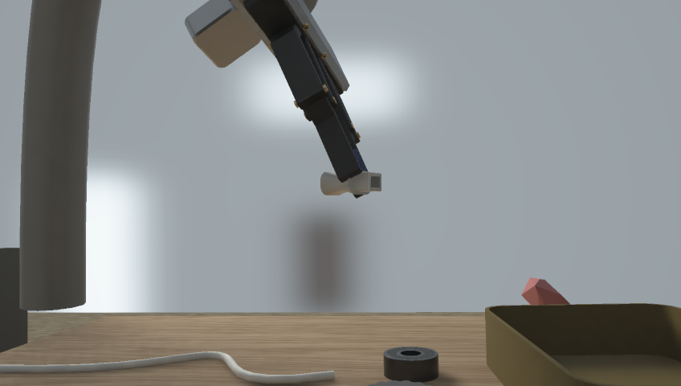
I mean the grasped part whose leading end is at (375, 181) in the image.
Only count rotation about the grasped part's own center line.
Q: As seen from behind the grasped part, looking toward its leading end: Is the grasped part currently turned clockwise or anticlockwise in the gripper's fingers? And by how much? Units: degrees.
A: Clockwise, 19°
